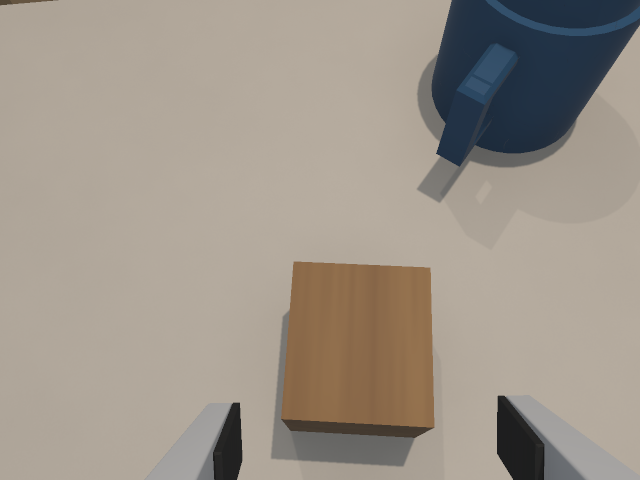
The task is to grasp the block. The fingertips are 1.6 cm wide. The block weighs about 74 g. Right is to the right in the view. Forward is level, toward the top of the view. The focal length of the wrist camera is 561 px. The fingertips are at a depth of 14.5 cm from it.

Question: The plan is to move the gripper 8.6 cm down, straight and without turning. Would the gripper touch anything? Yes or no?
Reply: Yes

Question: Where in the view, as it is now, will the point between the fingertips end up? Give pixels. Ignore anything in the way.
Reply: [355, 446]
